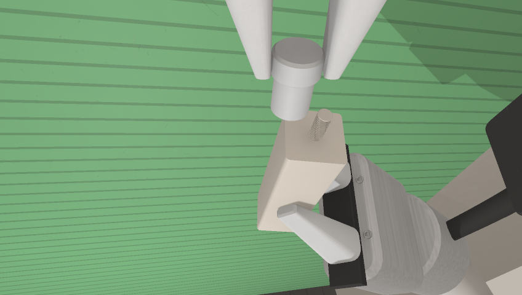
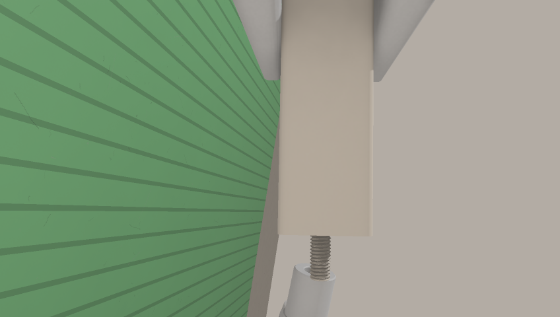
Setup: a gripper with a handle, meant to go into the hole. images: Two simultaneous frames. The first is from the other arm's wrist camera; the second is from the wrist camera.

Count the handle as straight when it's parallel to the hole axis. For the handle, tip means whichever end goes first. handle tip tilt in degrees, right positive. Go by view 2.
11
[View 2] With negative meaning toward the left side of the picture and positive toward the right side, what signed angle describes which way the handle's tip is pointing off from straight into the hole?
+11°
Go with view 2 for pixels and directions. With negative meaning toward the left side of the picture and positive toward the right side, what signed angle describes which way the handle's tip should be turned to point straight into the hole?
-11°
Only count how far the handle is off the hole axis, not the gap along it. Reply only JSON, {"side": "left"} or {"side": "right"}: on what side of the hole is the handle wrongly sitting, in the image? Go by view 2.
{"side": "right"}
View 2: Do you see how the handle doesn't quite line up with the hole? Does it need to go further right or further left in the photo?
It needs to go further left.
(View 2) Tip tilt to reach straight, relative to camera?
3° away from the camera.
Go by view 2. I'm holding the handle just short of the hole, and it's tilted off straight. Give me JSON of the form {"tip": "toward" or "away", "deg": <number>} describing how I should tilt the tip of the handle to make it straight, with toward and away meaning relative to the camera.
{"tip": "away", "deg": 3}
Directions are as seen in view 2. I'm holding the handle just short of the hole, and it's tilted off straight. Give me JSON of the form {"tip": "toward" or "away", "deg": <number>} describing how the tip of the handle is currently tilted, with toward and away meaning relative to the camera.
{"tip": "toward", "deg": 3}
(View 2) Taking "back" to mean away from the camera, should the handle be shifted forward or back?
back
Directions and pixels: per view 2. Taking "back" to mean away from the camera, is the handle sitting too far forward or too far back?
too far forward
